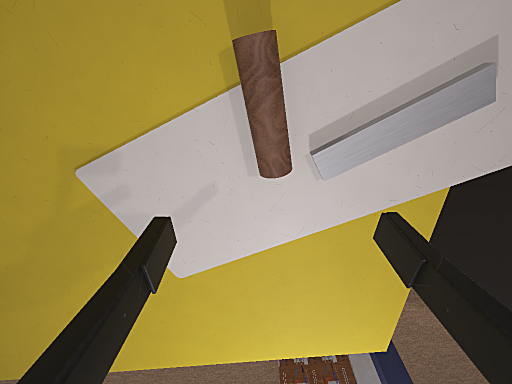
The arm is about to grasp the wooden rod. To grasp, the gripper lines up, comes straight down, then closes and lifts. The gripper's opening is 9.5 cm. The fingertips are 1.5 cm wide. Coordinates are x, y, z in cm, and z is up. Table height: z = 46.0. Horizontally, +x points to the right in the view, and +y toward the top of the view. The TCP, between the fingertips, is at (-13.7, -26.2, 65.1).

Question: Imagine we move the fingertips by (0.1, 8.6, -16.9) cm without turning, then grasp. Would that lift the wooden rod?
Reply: Yes.

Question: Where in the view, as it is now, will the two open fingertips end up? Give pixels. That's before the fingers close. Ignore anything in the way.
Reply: (212, 37) and (314, 36)

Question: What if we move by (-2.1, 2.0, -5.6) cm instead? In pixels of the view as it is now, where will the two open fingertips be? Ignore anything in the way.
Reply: (162, 146) and (310, 144)

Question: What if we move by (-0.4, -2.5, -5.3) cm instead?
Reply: (197, 207) and (326, 205)
